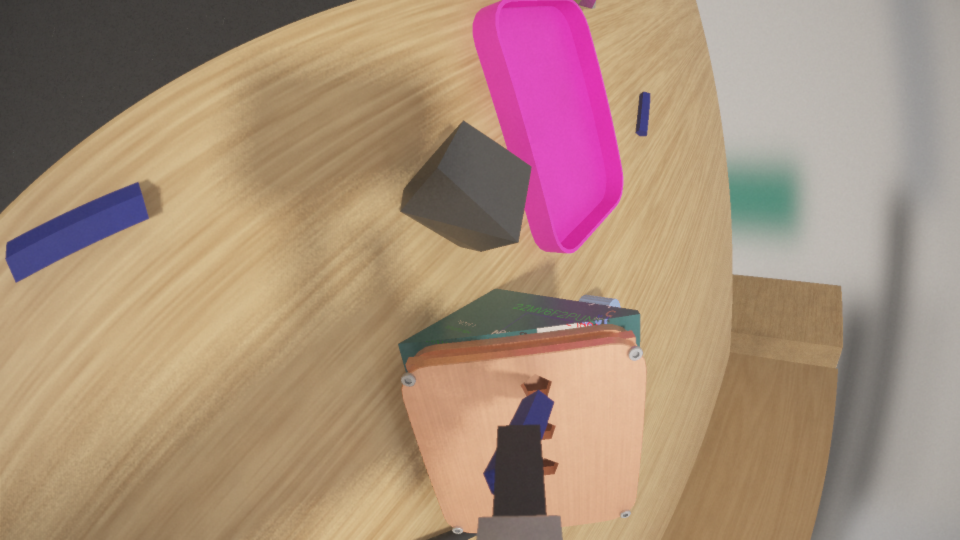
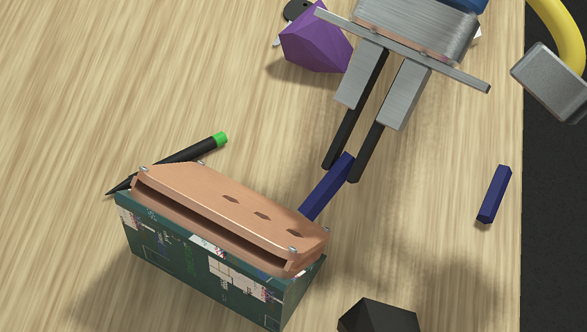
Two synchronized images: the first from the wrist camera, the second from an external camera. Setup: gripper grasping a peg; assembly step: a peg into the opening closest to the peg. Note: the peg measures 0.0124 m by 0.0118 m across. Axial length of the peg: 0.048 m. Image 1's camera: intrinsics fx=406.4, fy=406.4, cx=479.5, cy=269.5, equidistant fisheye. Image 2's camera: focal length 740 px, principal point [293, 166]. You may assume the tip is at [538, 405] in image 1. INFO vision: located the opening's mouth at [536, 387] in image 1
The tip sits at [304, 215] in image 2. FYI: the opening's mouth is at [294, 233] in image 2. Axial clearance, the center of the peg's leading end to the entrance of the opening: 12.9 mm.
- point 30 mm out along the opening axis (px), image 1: [540, 437]
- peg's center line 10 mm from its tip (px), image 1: [532, 418]
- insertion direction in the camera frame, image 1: [0.07, -0.32, 0.95]
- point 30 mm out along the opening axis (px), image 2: [315, 191]
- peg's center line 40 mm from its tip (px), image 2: [344, 166]
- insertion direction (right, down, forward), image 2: [-0.42, 0.89, 0.15]
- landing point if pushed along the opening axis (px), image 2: [296, 233]
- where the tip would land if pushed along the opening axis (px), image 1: [536, 385]
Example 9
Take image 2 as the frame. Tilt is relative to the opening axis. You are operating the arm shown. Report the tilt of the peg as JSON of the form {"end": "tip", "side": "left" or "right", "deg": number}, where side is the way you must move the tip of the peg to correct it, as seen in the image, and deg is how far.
{"end": "tip", "side": "right", "deg": 13}
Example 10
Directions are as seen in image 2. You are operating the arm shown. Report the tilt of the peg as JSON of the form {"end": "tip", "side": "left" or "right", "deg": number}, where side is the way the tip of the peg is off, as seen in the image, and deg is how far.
{"end": "tip", "side": "left", "deg": 13}
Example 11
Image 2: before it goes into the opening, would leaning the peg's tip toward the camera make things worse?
yes
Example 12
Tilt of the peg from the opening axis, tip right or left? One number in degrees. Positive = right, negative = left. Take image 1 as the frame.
+13
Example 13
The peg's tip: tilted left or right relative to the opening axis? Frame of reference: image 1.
right
